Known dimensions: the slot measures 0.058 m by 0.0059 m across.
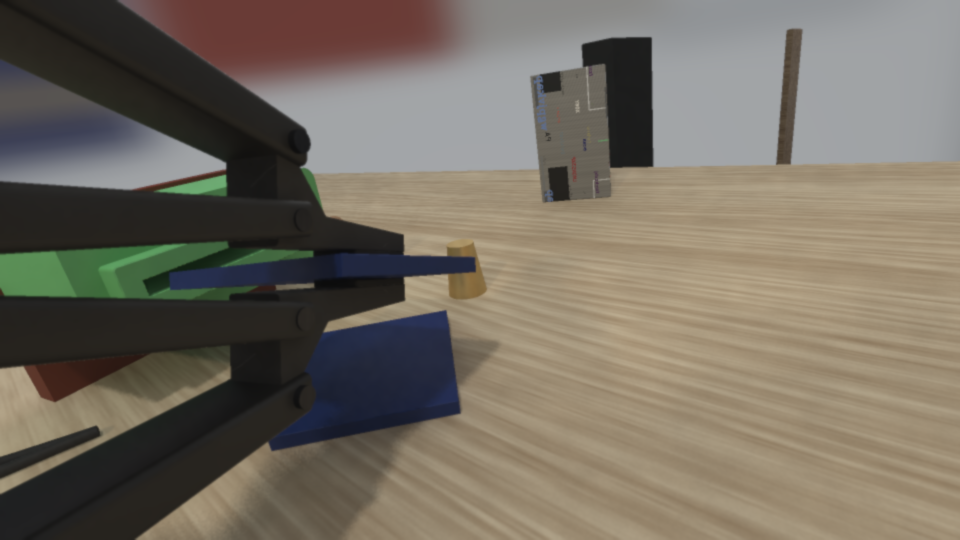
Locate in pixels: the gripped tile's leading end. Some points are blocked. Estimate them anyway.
(260, 278)
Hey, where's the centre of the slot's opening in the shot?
(224, 257)
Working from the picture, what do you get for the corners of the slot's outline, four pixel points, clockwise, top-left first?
(142, 280), (281, 227), (285, 240), (149, 296)
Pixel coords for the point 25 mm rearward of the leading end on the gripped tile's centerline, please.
(312, 274)
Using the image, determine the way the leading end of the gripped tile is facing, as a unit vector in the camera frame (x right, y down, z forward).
[-0.87, 0.06, 0.49]
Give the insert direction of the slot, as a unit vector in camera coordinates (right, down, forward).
[-0.89, -0.03, 0.45]
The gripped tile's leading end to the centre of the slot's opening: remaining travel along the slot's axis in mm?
31.9 mm
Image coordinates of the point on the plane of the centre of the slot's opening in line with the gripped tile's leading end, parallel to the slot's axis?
(201, 275)
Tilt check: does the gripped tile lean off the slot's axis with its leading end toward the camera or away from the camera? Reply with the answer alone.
Away
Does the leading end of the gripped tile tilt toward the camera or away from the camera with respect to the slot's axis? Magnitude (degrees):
2.4° away
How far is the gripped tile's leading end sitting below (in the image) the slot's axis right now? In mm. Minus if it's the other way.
6.8
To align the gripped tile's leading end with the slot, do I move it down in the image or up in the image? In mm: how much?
6.8 mm up
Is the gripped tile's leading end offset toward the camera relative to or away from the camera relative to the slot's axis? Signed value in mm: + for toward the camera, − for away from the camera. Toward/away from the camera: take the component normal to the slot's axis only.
8.3
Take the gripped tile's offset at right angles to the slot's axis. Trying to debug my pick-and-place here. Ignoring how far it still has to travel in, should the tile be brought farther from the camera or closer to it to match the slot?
Farther
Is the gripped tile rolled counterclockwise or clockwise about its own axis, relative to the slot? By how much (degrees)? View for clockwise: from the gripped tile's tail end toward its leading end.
21.1° clockwise
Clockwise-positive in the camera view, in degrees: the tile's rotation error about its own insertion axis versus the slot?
21.1°
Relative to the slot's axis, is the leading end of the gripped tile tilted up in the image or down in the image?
Down
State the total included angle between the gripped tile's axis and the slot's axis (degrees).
5.9
